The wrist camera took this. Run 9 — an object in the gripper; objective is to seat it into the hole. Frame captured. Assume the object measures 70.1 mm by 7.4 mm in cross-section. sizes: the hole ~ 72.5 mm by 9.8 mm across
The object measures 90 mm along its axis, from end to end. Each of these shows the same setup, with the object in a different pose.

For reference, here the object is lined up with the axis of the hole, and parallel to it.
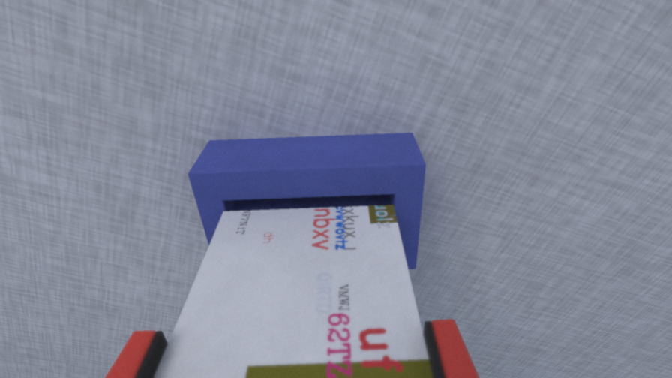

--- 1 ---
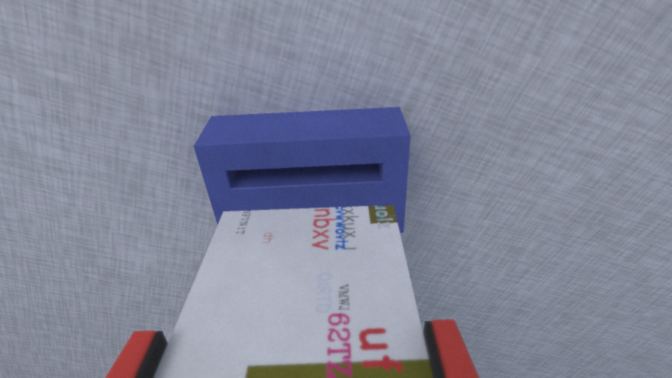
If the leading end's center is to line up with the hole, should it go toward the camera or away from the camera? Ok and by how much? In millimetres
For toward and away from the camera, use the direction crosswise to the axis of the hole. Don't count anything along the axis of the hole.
Toward, 1.8 mm
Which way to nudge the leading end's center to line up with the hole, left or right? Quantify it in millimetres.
Left, 3.0 mm
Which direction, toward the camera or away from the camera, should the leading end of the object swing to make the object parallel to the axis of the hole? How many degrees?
Toward, 3 degrees
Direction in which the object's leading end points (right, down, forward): [-0.02, -0.55, 0.84]

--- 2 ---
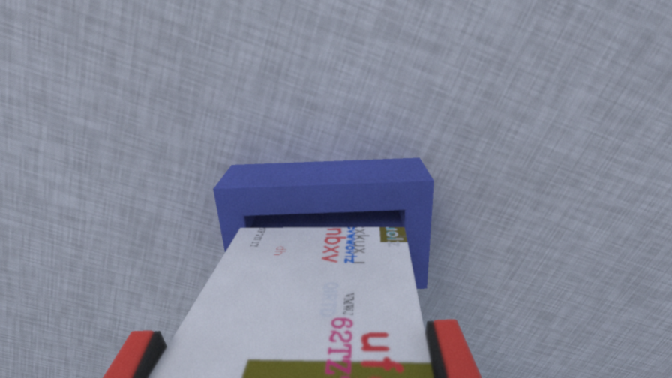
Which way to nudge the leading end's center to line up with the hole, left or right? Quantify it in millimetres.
Right, 1.1 mm
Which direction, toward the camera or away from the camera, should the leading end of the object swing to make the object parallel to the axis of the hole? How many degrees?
Away, 1 degree
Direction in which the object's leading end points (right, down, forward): [0.05, -0.41, 0.91]

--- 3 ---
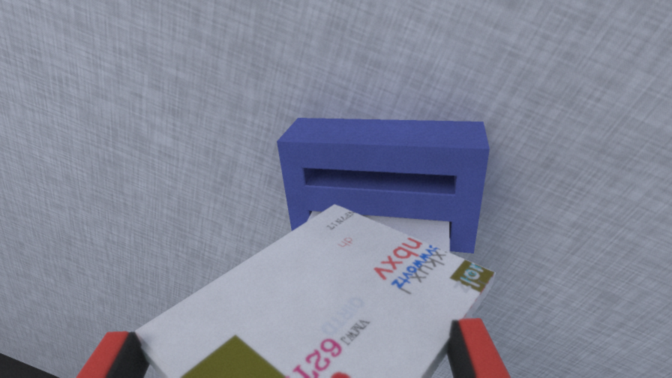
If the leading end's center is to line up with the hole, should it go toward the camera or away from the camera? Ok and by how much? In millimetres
Toward, 1.1 mm
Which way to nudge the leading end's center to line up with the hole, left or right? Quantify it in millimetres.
Left, 17.2 mm
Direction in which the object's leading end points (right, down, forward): [0.64, -0.40, 0.66]

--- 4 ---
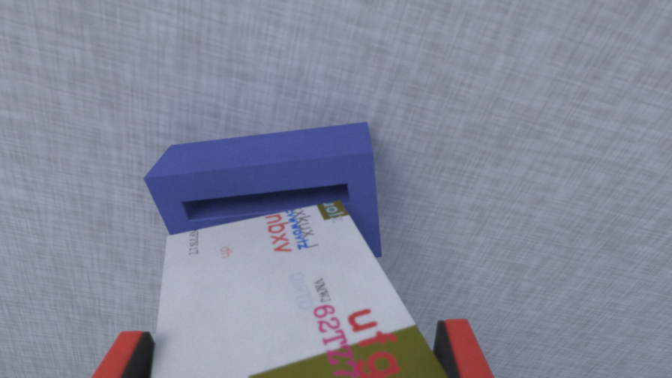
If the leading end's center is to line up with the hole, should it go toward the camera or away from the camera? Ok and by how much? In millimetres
Toward, 2.7 mm
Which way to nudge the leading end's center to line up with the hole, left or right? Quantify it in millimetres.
Right, 0.7 mm
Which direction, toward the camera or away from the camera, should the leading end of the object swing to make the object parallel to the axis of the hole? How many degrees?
Toward, 7 degrees
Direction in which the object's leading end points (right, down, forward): [-0.31, -0.49, 0.81]

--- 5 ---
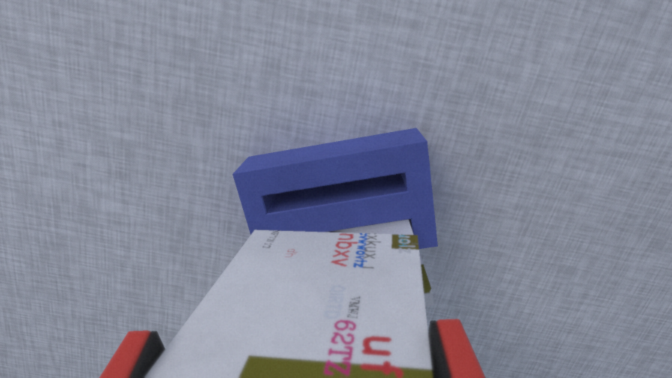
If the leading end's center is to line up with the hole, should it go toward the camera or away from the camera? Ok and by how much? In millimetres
Toward, 8.3 mm
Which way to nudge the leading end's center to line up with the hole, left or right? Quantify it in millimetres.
Left, 2.0 mm
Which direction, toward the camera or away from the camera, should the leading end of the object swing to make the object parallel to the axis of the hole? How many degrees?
Away, 1 degree
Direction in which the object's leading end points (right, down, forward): [0.13, -0.37, 0.92]

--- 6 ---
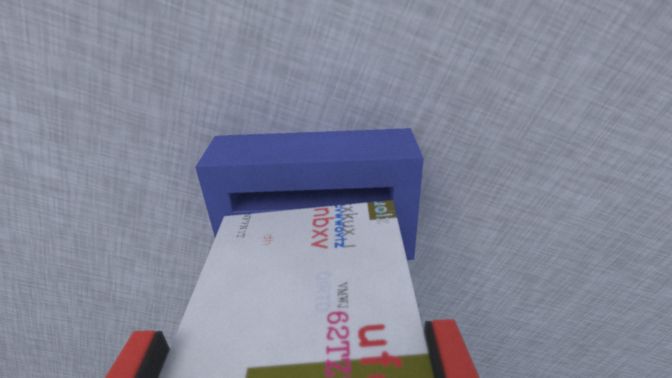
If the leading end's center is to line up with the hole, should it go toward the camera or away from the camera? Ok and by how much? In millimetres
Away, 0.8 mm
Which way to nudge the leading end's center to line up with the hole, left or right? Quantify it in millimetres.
Right, 0.7 mm
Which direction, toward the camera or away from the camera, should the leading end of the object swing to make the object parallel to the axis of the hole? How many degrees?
0 degrees
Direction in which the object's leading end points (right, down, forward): [-0.02, -0.55, 0.84]

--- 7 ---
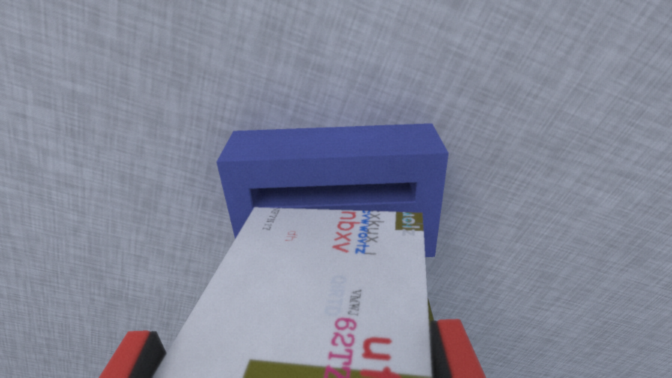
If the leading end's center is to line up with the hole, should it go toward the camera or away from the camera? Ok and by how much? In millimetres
Toward, 2.6 mm
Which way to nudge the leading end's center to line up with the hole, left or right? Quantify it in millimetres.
Left, 1.2 mm
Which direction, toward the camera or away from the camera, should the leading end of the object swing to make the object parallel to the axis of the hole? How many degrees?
0 degrees
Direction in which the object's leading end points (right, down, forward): [0.14, -0.53, 0.83]
